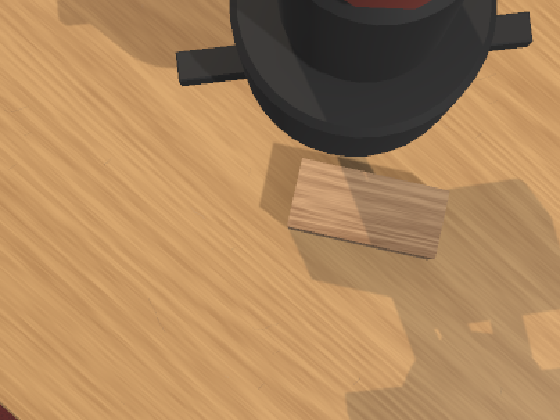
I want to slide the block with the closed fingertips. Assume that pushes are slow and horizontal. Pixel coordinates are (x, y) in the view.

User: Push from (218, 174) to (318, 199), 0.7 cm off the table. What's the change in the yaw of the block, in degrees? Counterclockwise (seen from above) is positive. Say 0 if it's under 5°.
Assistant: 0
